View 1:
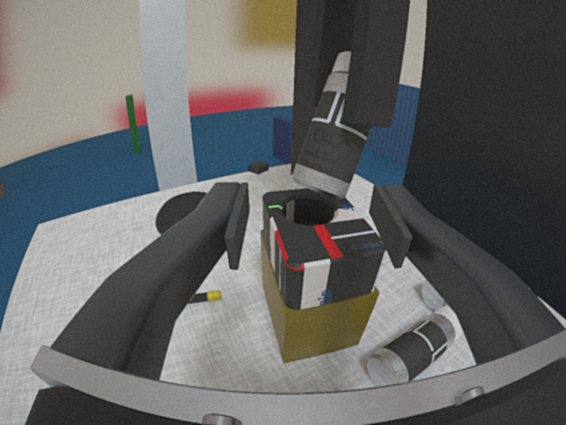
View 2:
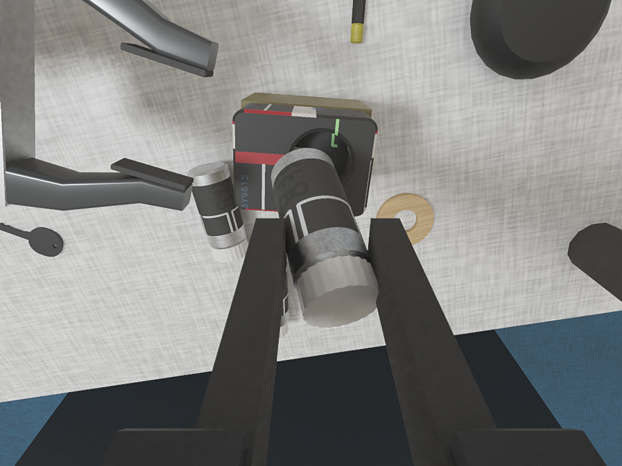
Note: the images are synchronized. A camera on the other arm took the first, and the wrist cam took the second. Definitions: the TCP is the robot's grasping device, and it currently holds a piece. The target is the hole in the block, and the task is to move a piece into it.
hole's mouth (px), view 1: (308, 208)
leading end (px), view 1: (317, 189)
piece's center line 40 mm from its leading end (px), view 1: (343, 120)
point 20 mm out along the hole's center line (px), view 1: (310, 177)
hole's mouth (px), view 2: (321, 163)
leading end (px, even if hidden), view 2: (302, 172)
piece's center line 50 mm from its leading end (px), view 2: (326, 253)
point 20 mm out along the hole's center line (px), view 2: (322, 173)
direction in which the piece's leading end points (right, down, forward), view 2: [-0.21, -0.75, 0.63]
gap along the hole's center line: 17 mm
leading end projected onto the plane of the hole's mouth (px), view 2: (302, 163)
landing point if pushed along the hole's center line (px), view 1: (315, 217)
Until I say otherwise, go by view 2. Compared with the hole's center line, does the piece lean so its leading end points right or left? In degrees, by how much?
left, 11.9 degrees
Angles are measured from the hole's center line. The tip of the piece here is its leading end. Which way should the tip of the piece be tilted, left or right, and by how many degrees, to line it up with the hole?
Right, 11.9 degrees
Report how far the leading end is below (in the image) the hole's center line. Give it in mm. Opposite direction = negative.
0
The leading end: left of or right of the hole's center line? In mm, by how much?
left, 10 mm
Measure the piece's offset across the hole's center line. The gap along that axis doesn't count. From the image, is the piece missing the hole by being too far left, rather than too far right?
Yes
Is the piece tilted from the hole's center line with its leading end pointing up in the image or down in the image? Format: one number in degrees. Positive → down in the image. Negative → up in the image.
-23.9
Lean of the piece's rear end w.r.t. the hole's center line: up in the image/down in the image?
down
